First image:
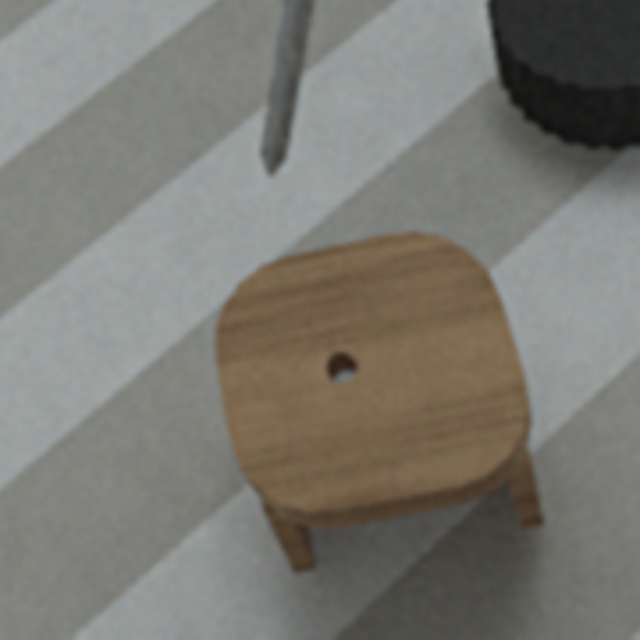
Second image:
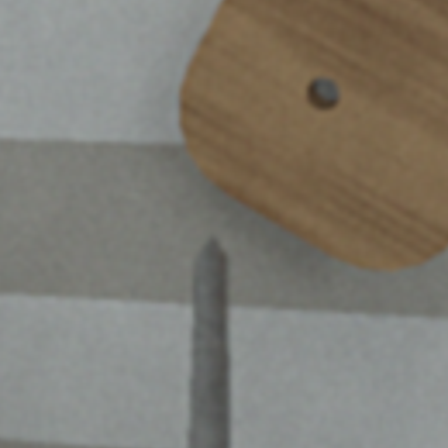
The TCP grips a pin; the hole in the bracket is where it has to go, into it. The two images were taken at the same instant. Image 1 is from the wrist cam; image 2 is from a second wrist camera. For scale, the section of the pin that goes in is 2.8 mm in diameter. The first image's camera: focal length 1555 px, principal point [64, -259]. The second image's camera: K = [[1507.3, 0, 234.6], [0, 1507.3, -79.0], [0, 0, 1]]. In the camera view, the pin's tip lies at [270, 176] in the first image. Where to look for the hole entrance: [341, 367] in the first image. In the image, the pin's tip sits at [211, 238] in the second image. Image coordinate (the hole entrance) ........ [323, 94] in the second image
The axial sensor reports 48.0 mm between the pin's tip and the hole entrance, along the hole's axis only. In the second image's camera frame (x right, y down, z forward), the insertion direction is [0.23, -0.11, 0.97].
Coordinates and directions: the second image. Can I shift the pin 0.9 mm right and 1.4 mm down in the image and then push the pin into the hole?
No. That move goes the wrong way. Tilt the pin's rear end 14° left and 8° up in the image, pivoting on its tip. Move the pin 0.9 mm right and 1.4 mm up in the image. Then guide it straight in.
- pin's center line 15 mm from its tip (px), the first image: [284, 90]
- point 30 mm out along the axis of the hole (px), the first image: [298, 248]
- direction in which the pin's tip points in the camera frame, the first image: [0.00, 0.74, 0.67]
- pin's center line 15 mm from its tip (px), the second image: [210, 331]
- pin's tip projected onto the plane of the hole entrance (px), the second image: [315, 106]
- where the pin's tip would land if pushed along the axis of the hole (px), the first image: [343, 380]
